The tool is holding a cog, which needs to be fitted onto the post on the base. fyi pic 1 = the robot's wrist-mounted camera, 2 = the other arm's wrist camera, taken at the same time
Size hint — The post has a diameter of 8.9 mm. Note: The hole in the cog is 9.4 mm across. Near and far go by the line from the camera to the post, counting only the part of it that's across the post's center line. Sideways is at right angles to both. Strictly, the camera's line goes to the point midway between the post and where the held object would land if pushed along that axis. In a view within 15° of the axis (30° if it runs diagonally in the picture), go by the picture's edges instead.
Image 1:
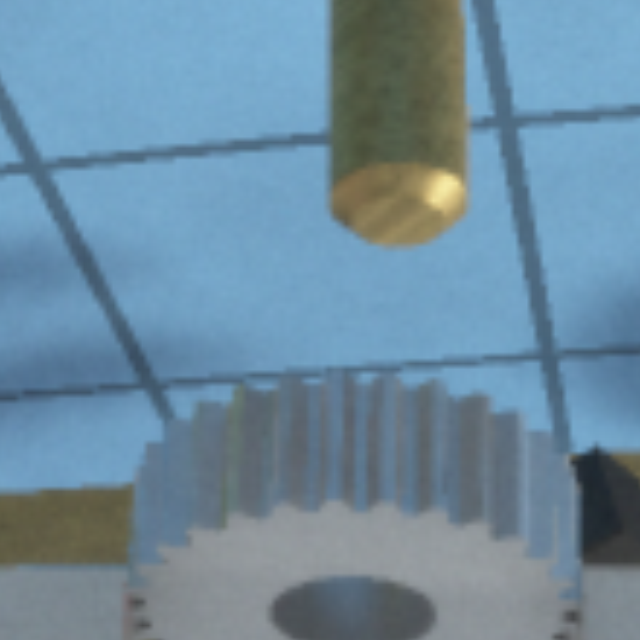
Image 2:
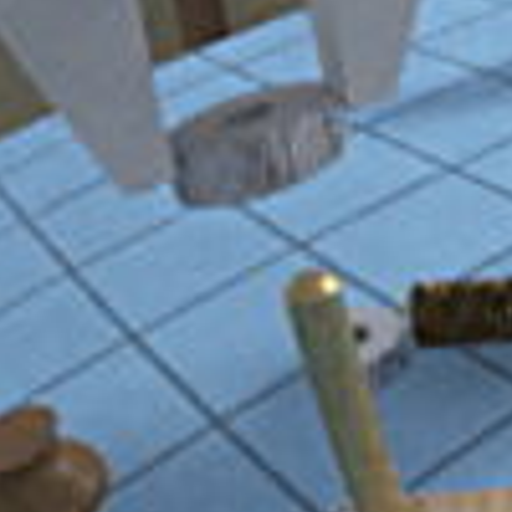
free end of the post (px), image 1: [398, 222]
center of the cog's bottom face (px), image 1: [355, 493]
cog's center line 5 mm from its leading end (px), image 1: [354, 568]
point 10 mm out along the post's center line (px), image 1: [399, 363]
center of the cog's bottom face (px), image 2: [261, 169]
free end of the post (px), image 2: [307, 278]
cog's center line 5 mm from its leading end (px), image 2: [251, 135]
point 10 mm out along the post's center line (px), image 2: [291, 218]
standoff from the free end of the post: 18.7 mm
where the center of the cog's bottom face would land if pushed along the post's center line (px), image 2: [292, 285]
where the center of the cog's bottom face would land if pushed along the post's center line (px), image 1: [357, 221]
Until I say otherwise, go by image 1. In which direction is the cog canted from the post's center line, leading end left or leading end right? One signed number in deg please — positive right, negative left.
1
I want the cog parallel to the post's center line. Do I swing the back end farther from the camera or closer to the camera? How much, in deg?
5° farther
